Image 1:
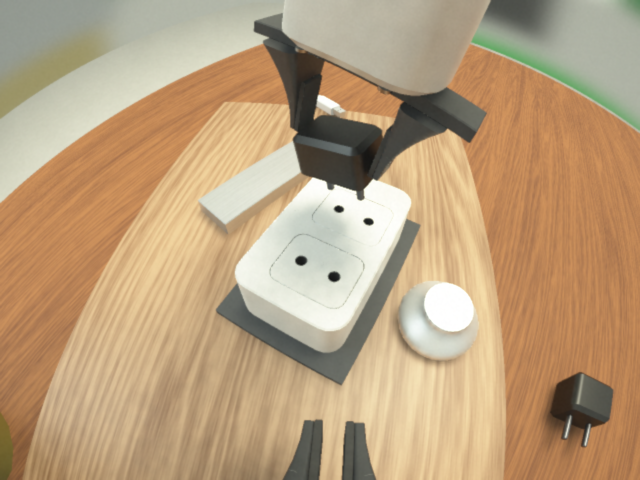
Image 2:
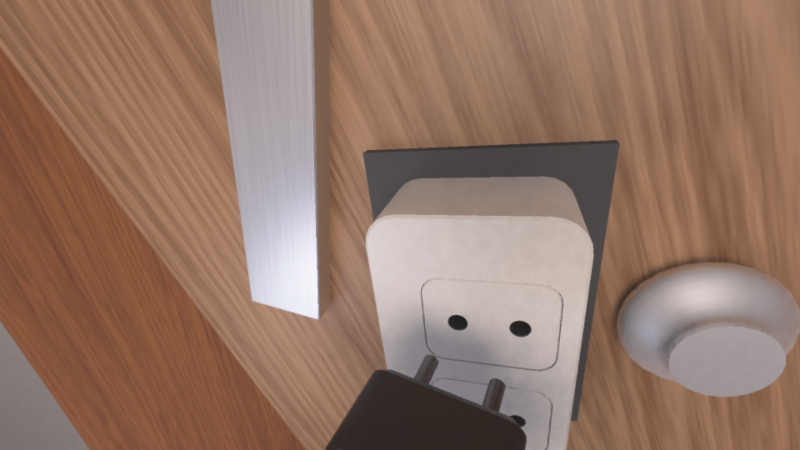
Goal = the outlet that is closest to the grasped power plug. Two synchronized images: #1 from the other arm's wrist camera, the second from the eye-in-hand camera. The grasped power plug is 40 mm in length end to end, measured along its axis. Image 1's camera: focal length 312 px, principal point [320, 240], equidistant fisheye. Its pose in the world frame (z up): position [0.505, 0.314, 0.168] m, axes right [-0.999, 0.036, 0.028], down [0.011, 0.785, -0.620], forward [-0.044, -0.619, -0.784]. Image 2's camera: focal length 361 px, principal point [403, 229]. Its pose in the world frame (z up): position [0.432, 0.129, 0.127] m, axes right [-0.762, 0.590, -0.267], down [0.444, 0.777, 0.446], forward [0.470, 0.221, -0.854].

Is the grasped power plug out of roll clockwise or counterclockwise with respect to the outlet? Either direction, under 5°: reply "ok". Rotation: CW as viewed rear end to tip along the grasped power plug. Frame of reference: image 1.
Clockwise
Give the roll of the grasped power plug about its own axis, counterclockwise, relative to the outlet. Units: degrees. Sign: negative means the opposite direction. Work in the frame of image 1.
-6
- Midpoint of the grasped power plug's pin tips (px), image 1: [345, 193]
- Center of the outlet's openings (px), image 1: [353, 215]
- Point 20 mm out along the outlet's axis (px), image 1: [357, 189]
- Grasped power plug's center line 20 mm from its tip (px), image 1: [341, 163]
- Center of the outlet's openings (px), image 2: [488, 325]
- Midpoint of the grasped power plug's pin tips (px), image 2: [463, 370]
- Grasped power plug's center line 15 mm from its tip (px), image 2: [445, 417]
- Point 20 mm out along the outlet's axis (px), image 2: [483, 376]
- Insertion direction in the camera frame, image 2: [0.27, -0.45, 0.85]
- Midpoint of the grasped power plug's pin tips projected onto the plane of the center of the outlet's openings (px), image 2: [470, 330]
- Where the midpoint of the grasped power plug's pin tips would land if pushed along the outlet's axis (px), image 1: [343, 214]
